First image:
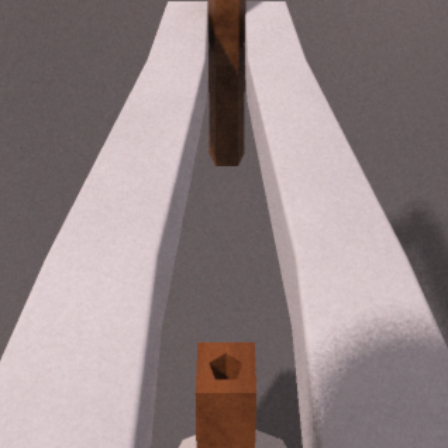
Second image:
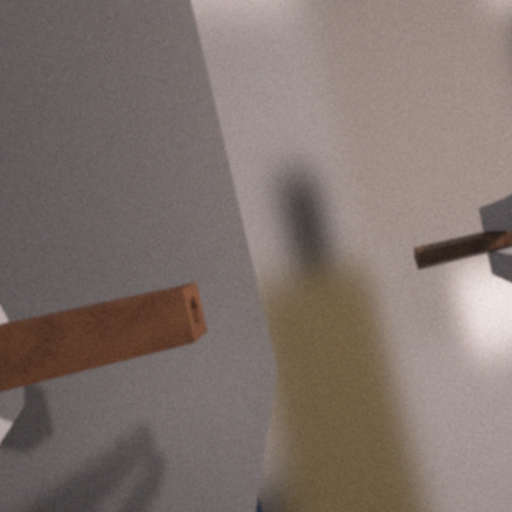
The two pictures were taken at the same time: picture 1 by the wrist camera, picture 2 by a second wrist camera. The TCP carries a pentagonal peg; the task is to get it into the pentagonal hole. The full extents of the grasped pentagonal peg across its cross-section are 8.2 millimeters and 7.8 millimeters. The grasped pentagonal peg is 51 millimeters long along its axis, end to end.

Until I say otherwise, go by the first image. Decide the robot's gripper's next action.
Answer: It's lined up and straight, so slide it straight in.

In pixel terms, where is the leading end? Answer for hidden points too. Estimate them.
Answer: (226, 157)

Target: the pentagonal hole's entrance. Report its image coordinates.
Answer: (226, 366)

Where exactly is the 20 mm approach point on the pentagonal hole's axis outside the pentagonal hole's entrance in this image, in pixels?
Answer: (226, 310)

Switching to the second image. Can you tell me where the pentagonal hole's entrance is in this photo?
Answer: (195, 311)

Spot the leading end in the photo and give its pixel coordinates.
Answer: (416, 259)

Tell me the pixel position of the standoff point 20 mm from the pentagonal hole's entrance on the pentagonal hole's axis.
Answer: (268, 294)

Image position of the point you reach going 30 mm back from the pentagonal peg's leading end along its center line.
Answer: (494, 240)

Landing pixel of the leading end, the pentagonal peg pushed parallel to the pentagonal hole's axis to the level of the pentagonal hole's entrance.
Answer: (195, 310)

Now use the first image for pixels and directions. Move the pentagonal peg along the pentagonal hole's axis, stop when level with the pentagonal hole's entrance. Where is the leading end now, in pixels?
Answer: (225, 366)
